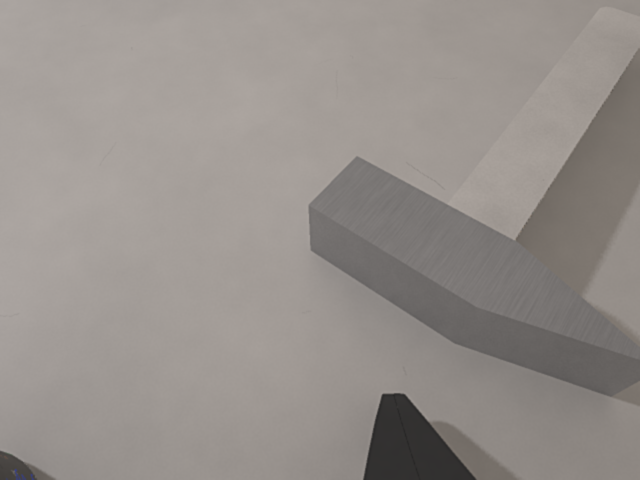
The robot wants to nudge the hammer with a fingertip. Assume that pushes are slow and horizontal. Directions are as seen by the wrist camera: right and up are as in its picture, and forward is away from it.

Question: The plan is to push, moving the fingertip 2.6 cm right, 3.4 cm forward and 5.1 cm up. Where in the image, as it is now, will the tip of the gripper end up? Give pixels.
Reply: (443, 248)

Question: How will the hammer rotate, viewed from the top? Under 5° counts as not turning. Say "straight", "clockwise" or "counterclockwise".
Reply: straight
